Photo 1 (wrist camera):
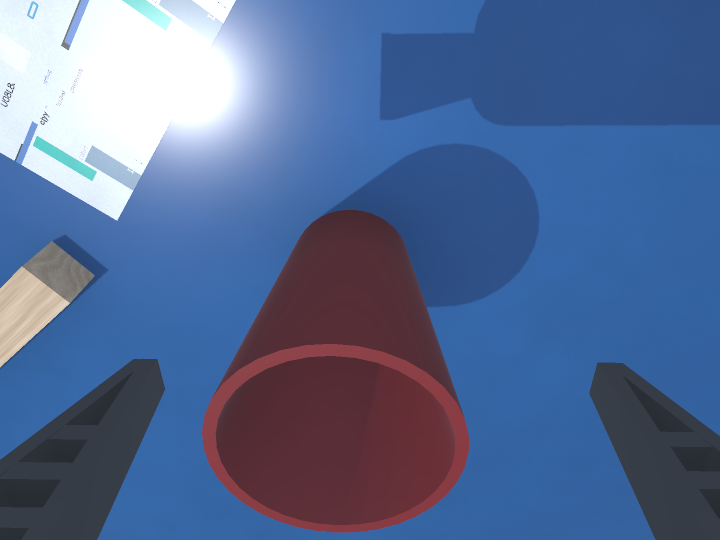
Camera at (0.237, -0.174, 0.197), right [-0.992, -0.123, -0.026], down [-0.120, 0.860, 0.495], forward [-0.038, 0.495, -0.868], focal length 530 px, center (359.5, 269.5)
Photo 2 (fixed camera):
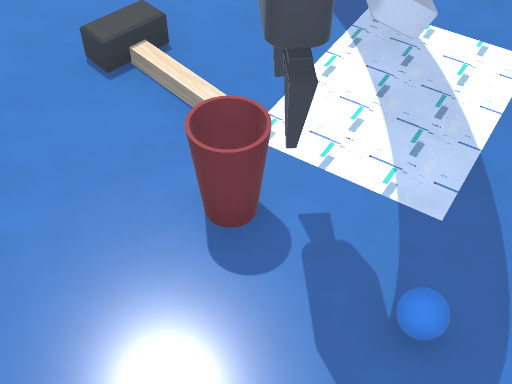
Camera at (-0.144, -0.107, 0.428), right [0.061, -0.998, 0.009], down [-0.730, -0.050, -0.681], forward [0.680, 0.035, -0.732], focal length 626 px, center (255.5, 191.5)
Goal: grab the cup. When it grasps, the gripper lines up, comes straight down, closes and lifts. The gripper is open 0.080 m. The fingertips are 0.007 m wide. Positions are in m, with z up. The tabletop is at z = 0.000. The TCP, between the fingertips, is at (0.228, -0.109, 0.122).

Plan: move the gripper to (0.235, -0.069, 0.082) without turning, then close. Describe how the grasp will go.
It's held firmly, and lifts cleanly.
